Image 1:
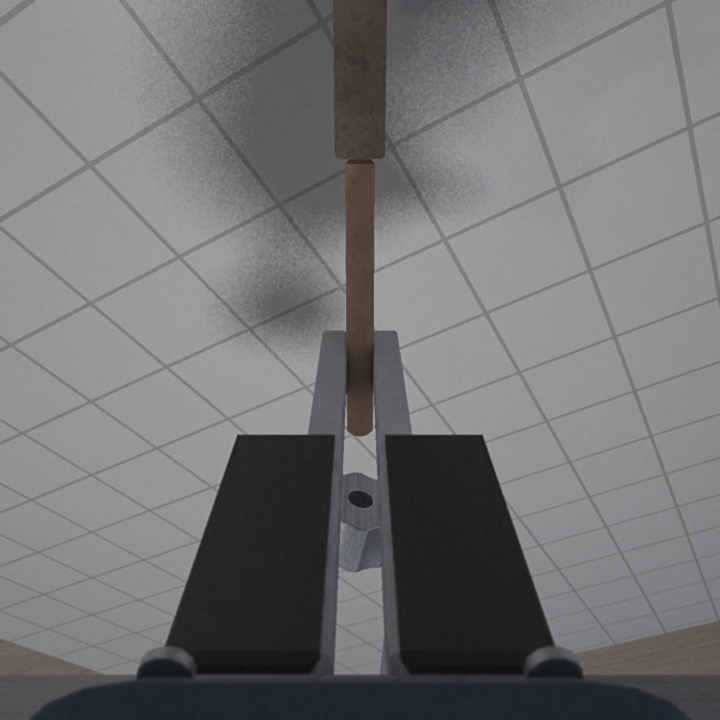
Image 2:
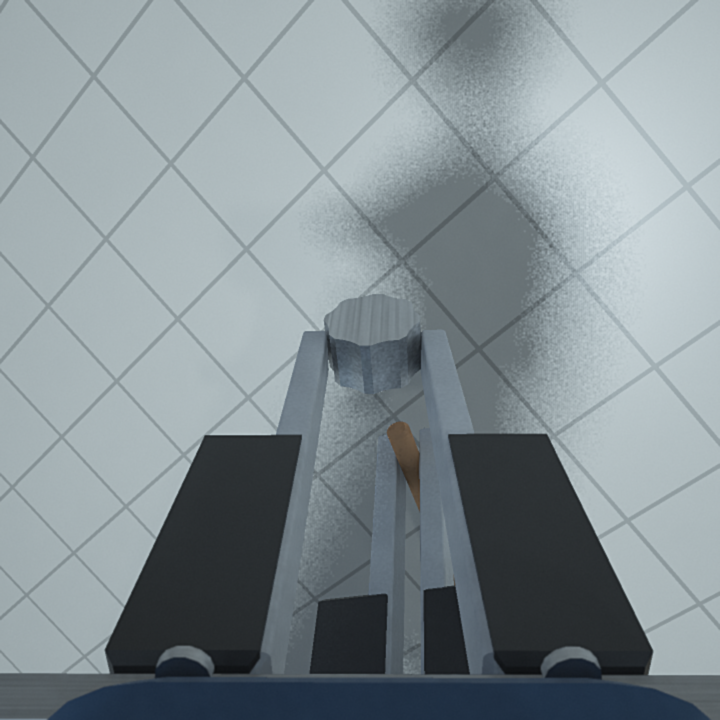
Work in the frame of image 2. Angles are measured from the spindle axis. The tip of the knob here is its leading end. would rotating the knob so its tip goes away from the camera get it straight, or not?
yes
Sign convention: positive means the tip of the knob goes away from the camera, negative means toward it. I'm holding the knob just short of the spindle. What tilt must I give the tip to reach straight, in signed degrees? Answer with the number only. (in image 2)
4
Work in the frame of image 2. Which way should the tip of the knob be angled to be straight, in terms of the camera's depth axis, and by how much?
Away from the camera, 4°
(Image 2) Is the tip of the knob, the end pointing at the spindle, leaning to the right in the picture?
No
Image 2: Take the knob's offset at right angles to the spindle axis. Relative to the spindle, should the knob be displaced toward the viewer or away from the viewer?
Toward the viewer
